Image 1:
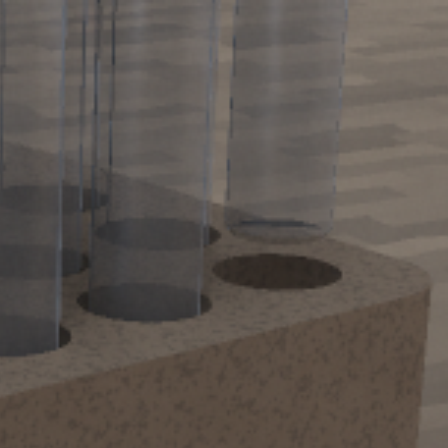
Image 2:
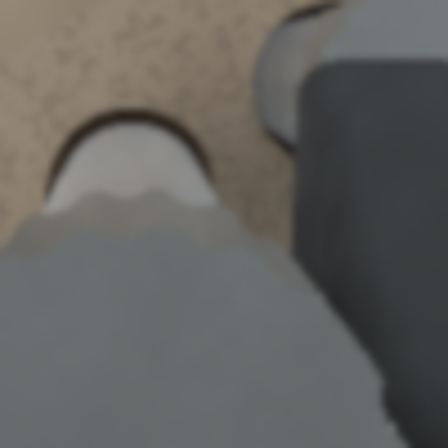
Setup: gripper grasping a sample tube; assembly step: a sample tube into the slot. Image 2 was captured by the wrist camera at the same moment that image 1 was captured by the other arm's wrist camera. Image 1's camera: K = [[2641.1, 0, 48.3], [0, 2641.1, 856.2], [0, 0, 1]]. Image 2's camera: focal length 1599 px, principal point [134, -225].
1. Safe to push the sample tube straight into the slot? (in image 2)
Yes. It's lined up and straight, so slide it straight in.
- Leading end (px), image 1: [278, 231]
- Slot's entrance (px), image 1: [276, 271]
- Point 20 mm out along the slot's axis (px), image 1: [286, 111]
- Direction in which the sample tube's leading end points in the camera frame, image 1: [-0.02, 0.88, 0.47]
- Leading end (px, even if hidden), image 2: [132, 199]
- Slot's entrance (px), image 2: [130, 194]
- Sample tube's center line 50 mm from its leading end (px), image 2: [132, 275]
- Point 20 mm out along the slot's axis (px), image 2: [130, 214]
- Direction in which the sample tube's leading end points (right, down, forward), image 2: [0.00, 0.17, 0.99]
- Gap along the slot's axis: 5 mm
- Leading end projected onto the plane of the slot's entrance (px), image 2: [132, 194]
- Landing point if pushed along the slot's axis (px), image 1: [276, 271]
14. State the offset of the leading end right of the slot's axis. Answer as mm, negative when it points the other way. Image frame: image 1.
0
